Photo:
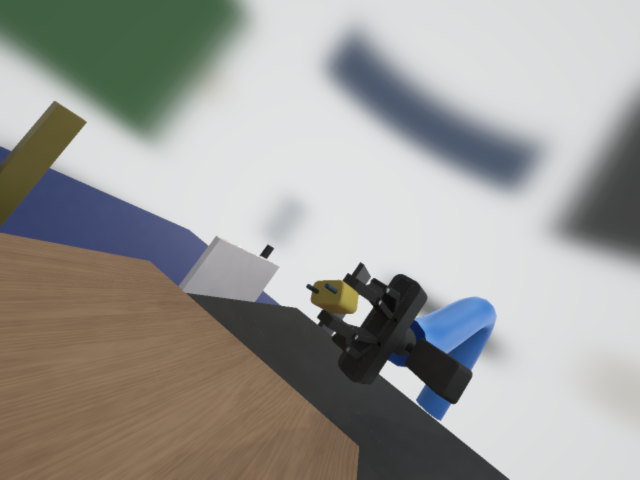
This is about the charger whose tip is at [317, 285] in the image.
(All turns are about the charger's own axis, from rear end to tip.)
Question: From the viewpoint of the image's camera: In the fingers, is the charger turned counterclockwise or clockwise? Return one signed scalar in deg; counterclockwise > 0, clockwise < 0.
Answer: +32
